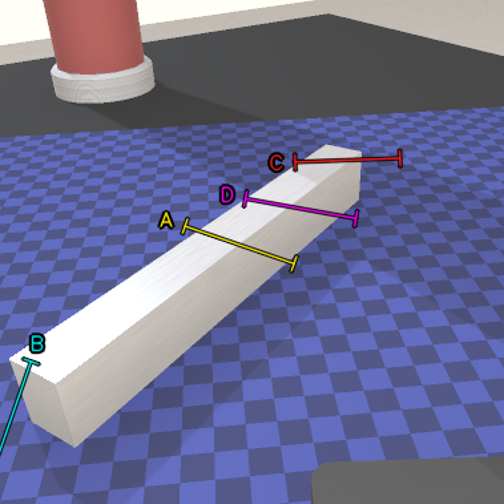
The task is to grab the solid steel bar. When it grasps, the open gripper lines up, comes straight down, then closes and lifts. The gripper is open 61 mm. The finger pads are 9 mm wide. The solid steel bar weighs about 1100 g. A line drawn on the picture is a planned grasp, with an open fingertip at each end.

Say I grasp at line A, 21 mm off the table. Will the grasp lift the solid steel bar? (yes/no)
yes
